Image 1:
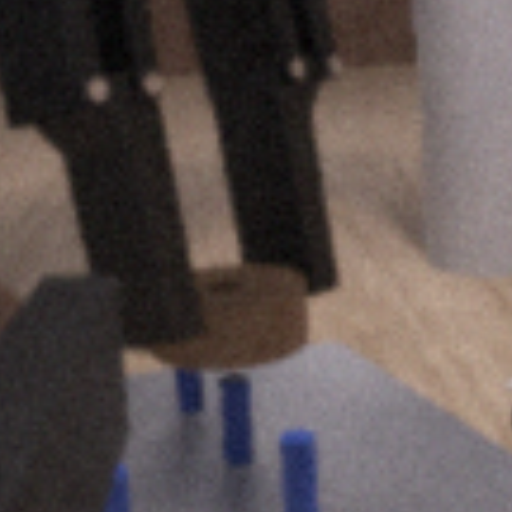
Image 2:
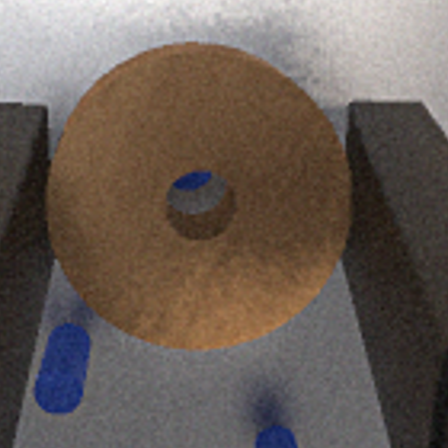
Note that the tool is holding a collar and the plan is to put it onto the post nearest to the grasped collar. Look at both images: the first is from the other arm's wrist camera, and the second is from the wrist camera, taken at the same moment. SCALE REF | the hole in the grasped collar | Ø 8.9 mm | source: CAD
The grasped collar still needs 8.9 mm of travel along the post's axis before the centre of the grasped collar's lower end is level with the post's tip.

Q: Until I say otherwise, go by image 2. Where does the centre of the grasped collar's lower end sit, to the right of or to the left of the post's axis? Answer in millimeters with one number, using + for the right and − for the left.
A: 0.7
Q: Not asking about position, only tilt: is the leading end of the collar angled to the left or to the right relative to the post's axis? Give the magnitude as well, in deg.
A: 2 deg left
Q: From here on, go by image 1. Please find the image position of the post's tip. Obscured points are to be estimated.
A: (234,378)
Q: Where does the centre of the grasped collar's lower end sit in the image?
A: (228,343)
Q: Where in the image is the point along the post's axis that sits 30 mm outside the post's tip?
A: (226,254)
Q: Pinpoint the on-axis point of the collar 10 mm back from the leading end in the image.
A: (225,302)
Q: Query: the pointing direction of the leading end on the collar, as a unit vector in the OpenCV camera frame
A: [0.06, 0.98, 0.21]
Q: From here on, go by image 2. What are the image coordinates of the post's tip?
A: (187,165)
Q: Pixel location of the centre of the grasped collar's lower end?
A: (193,182)
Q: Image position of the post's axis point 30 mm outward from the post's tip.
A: (193,216)
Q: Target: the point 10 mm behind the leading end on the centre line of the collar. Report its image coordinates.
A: (198,198)
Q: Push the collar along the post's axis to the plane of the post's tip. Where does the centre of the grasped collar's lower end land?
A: (192,168)
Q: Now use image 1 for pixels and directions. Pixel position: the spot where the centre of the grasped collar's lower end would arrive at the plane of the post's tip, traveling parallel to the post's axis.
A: (230,379)
